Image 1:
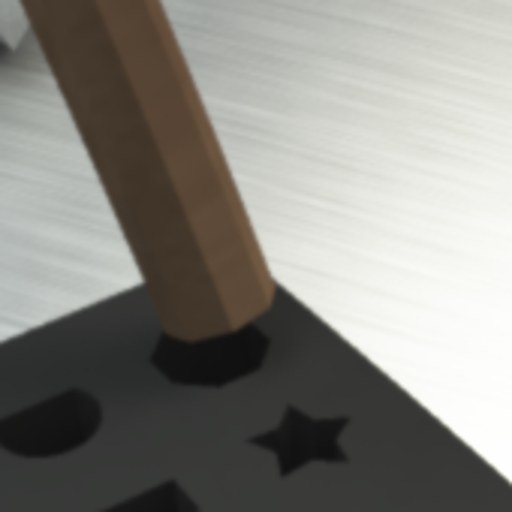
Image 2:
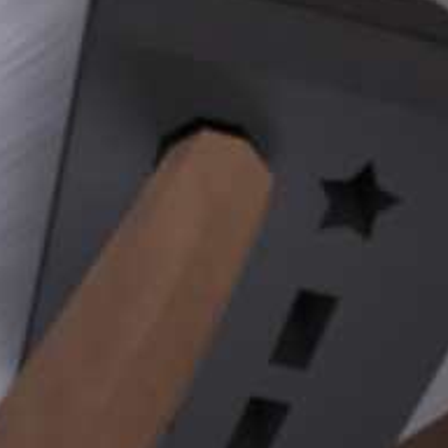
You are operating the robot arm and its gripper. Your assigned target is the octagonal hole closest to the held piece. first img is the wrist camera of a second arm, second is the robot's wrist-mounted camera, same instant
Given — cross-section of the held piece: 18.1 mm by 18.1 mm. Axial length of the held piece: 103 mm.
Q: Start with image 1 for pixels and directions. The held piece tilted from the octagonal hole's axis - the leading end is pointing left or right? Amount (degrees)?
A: Right, 14°
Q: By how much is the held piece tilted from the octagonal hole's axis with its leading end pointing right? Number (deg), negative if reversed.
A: 14
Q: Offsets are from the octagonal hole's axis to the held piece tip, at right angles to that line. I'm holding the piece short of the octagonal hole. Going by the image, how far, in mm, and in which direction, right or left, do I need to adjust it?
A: 2.5 mm, left
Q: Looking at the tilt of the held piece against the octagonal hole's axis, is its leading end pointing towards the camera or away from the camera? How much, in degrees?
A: Towards, 11°
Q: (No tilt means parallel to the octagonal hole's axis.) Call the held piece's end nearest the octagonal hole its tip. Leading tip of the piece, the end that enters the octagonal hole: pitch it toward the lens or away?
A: Away
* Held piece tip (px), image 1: (220, 309)
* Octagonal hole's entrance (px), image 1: (210, 350)
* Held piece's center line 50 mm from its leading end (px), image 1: (102, 28)
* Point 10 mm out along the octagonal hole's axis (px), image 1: (204, 300)
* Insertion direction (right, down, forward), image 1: [0.20, 0.79, 0.57]
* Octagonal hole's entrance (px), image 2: (207, 168)
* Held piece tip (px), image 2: (218, 181)
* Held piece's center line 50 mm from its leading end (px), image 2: (102, 389)
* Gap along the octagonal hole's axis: 8.0 mm
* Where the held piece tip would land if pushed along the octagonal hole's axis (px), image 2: (217, 158)
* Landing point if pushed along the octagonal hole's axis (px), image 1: (225, 348)
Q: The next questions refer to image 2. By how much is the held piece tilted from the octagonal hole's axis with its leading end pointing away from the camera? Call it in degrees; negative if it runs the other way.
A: -3
